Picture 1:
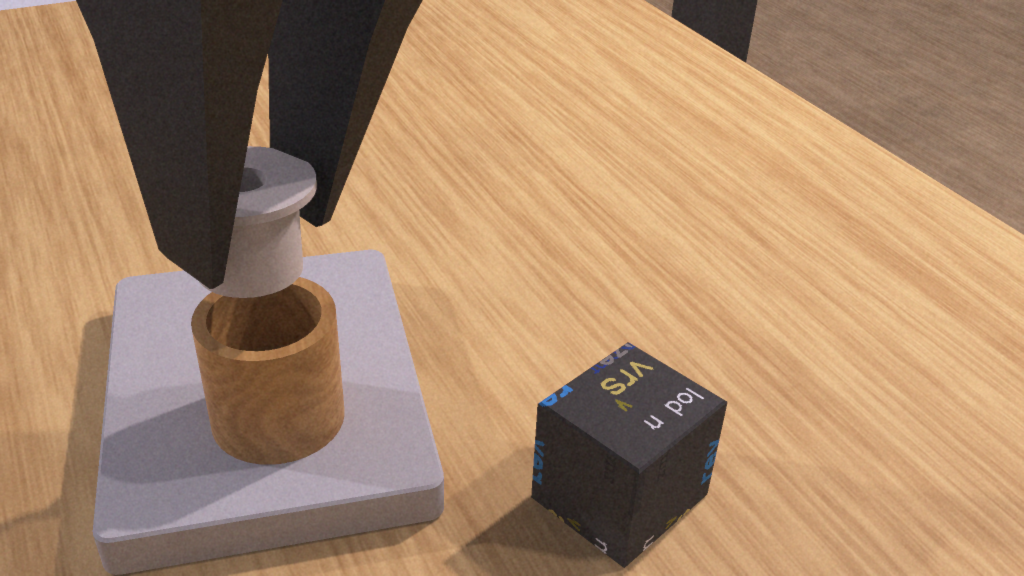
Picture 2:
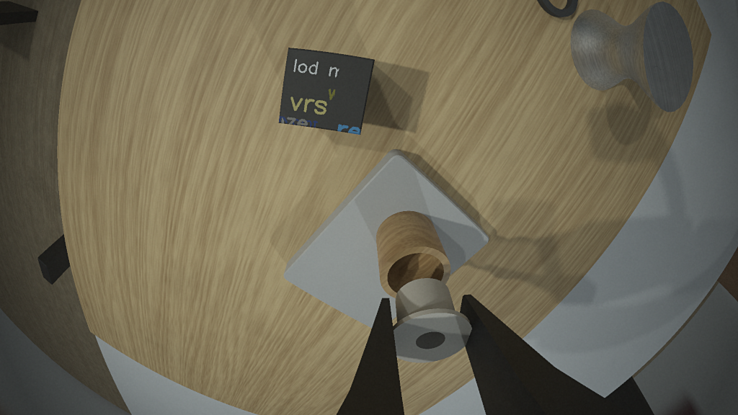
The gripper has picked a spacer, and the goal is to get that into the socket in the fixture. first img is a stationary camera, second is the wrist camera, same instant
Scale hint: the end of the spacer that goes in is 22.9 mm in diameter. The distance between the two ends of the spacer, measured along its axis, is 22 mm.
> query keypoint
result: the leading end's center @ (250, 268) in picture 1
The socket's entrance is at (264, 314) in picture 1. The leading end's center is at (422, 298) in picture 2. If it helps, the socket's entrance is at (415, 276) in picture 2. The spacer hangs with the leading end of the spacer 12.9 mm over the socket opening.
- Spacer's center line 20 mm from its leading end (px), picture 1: (241, 187)
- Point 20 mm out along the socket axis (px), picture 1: (254, 241)
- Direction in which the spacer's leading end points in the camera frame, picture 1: [-0.05, 0.83, 0.56]
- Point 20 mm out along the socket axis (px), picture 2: (424, 308)
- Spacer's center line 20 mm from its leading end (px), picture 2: (429, 336)
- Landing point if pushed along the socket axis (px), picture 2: (417, 278)
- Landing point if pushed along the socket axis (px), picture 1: (257, 314)
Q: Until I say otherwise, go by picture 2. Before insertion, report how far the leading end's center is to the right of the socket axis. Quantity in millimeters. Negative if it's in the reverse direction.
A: 0
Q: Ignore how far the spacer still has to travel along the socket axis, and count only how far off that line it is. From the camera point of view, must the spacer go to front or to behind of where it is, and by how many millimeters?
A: To front, 2 mm
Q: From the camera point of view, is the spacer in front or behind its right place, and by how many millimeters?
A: Behind, 2 mm
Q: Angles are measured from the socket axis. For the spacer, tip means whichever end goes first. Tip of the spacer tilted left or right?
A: Right
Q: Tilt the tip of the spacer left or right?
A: Left
